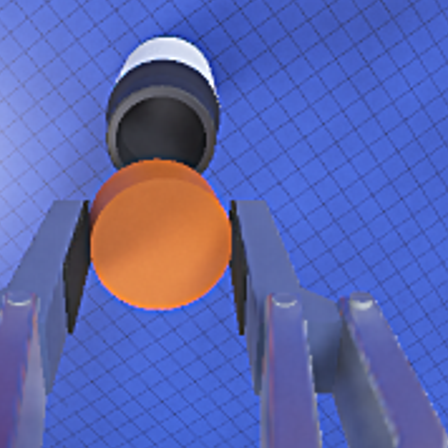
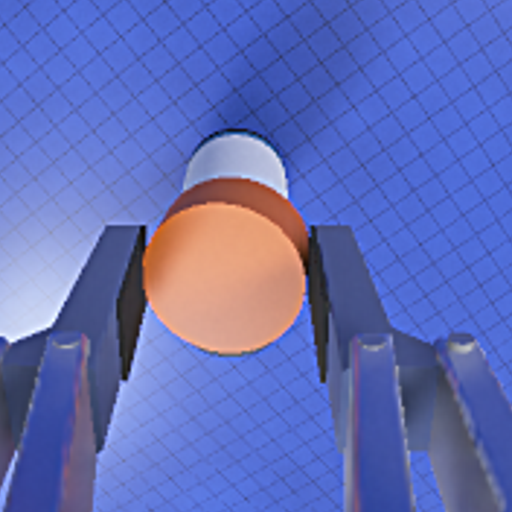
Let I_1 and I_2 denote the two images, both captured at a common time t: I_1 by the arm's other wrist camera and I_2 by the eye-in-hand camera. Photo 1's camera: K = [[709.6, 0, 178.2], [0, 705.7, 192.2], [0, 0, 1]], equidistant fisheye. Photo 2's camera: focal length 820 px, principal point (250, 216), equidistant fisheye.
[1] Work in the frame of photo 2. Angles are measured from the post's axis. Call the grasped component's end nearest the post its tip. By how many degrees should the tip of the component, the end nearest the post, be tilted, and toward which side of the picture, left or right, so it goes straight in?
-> 8.0° to the left
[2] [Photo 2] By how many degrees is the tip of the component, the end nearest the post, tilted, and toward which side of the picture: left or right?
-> 8.0° to the right
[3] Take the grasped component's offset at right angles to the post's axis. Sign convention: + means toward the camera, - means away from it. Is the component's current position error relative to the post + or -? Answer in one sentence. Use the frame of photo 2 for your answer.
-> The error is +.
